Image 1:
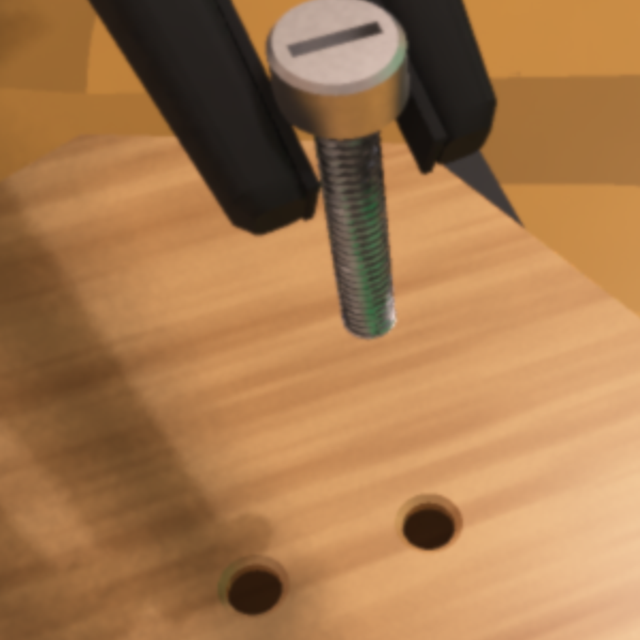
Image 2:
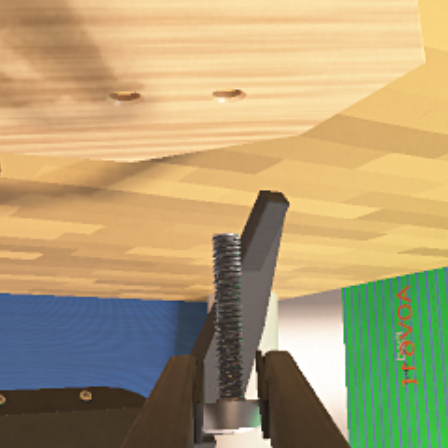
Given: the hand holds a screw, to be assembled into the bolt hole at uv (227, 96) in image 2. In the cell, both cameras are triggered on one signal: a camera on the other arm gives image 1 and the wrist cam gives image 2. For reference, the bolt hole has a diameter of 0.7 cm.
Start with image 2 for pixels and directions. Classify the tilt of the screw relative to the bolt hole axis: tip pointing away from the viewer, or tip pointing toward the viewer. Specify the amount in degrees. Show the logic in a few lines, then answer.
If it were straight, the screw would be seen about 79° from end-on
It's seen about 79° from end-on
Its rear end leans 79 - 79 = 0°
Final answer: 0°
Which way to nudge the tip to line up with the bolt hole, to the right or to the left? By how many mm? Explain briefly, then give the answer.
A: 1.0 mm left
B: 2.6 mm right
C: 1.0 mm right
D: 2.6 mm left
Tip at (225, 234), bolt hole at (227, 96)
Gap along the axis ≈ 34.4 mm
Pushed straight in, it lands at (214, 81)
Its miss has a component of 11.5 px to the left
Scale that way ≈ 4.4 px/mm
Offset = 11.5 / 4.4 = 2.6 mm
Final answer: B
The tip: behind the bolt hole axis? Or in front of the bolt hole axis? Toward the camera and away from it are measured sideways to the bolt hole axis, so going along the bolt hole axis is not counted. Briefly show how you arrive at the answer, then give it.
Image 2: tip at (225, 234), bolt hole at (227, 96)
Image 1: tip at (368, 319), bolt hole at (428, 523)
Let g be the gap along the axis, d the offset away from image 2's camera, and s the offset to the right in image 2
s ≈ -2.6 mm
In image 2 it looks 28.6 mm out along the axis: 0.93 g + 0.37 d = 28.6
In image 1 it looks 22.0 mm out along the axis: 0.46 g - 0.77 d + 0.43 s = 22.0
Solving: g = 34.5 mm, d = -9.4 mm
Final answer: in front
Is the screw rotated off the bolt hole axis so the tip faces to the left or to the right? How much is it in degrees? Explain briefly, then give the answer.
Tip at (225, 234)
30 mm back along its center line: (230, 386)
If it were straight, that would be at (236, 385)
The difference has a component of 5.8 px to the left
At about 5.13 px/mm, that's 5.8 / 5.13 = 1.1 mm
Its rear end leans asin(1.1 / 30) = 2° that way, so its tip points to the right
Final answer: right, 2°
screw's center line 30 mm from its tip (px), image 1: (344, 113)
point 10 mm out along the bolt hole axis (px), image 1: (429, 485)
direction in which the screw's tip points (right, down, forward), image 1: [-0.05, 0.49, 0.87]
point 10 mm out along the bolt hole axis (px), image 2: (230, 136)
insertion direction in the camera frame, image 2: [-0.09, -0.95, 0.29]
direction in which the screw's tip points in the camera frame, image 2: [-0.05, -0.95, 0.30]
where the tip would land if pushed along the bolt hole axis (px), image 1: (378, 476)
